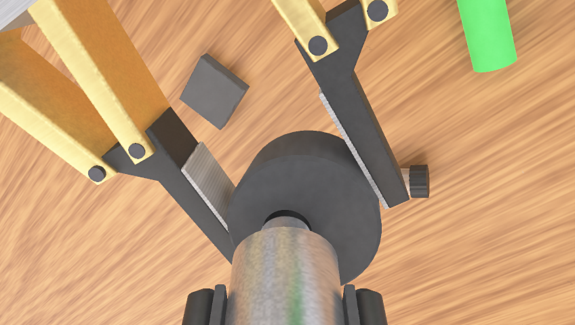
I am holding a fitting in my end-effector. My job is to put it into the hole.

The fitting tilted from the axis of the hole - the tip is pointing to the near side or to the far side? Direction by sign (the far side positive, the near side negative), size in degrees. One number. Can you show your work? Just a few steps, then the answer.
Tip at (285, 232)
20 mm back along its center line: (284, 297)
If it were straight, that would be at (271, 278)
The difference has a component of 17.8 px to the far side
At about 3.6 px/mm, that's 17.8 / 3.6 = 4.9 mm
Its back end leans asin(4.9 / 20) = 14° that way, so its tip points to the near side
Final answer: -14
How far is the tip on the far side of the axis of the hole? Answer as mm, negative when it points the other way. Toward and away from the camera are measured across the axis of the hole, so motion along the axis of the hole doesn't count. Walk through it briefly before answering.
Tip at (285, 232), hole at (287, 232)
Gap along the axis ≈ 3.7 mm
Pushed straight in, it lands at (287, 226)
Its miss has a component of 5.9 px to the near side
Scale that way ≈ 3.16 px/mm
Offset = 5.9 / 3.16 = 1.9 mm
Final answer: -1.9
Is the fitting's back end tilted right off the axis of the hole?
Yes
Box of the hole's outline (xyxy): [262, 209, 311, 253]
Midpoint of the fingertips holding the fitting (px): (285, 299)
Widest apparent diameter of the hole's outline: 50 px
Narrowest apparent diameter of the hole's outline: 43 px
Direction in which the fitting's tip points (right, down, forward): [0.00, -0.61, 0.79]
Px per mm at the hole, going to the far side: 3.1
